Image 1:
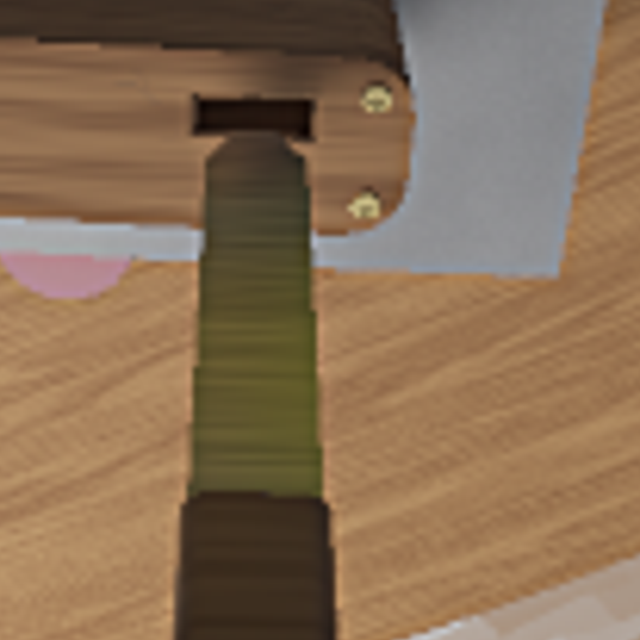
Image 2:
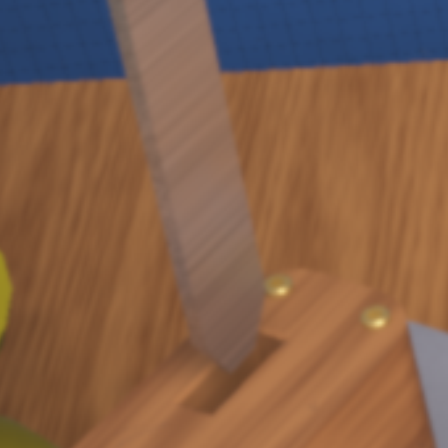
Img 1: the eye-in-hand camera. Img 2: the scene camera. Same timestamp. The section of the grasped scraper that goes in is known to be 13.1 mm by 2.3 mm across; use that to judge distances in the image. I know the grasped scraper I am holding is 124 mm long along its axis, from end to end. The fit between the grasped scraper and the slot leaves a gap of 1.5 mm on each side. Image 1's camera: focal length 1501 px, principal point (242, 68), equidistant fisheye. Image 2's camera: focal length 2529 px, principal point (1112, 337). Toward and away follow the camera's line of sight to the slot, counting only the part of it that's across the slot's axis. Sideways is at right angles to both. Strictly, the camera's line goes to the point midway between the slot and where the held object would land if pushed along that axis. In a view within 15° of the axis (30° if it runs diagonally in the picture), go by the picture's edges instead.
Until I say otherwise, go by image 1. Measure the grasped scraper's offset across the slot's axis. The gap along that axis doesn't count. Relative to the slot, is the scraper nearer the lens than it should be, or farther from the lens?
Farther
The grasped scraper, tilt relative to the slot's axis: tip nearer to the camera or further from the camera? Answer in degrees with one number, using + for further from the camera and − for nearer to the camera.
-4
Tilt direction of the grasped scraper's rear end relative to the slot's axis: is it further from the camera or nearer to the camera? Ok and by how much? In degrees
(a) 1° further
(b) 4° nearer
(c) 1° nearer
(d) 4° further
d
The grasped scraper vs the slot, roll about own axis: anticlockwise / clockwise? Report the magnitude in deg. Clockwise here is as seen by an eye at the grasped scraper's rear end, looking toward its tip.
Anticlockwise, 1°
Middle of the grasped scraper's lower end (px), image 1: (256, 134)
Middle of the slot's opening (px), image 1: (254, 117)
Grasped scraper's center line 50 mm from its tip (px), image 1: (255, 384)
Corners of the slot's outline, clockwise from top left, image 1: (195, 96), (316, 102), (313, 138), (193, 132)
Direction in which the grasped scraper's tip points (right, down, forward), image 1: [0.01, -0.49, 0.87]
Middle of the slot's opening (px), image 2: (231, 368)
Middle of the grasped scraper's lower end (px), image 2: (239, 359)
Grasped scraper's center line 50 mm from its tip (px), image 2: (173, 69)
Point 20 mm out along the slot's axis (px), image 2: (198, 258)
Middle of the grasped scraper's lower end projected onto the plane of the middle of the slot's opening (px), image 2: (242, 369)
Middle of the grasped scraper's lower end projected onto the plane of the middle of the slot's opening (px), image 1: (256, 127)
